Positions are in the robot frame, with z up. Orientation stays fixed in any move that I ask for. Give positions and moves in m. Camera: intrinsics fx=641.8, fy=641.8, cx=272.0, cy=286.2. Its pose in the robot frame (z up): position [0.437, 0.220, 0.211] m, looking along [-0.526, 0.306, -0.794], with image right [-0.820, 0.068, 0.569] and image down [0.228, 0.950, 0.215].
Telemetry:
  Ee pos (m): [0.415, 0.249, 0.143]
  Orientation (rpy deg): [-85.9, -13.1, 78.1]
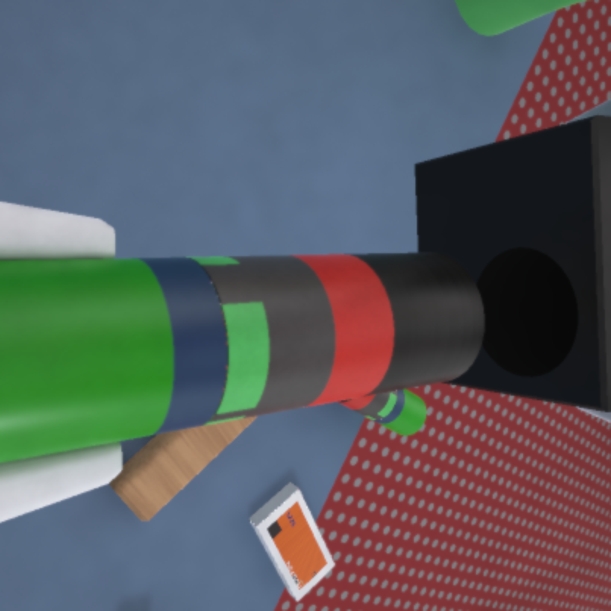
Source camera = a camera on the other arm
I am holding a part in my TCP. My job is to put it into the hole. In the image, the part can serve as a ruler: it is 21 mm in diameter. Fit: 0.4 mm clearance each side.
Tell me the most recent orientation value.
[-85.9, -13.1, 78.1]
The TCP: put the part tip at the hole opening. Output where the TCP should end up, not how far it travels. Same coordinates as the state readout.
[0.400, 0.251, 0.149]
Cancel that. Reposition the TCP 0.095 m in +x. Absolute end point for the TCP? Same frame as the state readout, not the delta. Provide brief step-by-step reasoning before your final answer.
Now at [0.415, 0.249, 0.143]
Move by [0.095, 0.000, 0.000]
x: 0.415 + 0.095 = 0.510
y: 0.249 + 0.000 = 0.249
z: 0.143 + 0.000 = 0.143
So: [0.510, 0.249, 0.143]
